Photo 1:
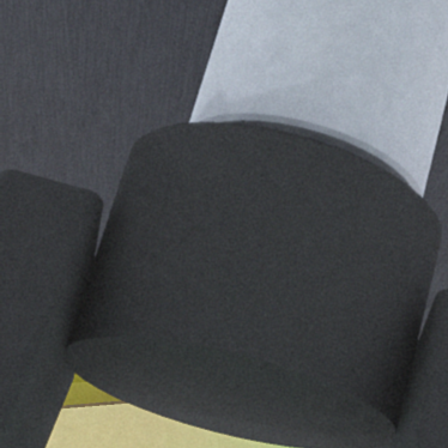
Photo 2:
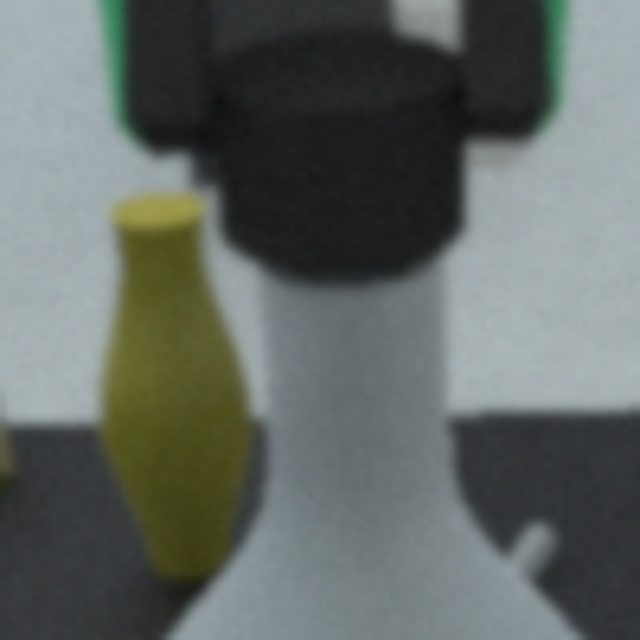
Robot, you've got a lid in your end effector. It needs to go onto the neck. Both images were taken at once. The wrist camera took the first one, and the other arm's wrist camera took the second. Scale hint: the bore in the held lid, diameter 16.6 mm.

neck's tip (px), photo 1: (303, 177)
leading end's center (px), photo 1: (288, 197)
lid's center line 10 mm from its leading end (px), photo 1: (248, 341)
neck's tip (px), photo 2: (351, 250)
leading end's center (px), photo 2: (343, 226)
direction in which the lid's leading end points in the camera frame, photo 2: [0.01, 0.85, 0.53]
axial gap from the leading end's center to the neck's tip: 1.9 mm
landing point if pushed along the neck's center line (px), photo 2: (344, 247)
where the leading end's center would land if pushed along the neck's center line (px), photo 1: (296, 172)

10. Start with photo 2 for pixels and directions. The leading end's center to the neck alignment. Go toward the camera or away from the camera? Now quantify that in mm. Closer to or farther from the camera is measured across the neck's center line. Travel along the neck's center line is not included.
toward, 0.6 mm
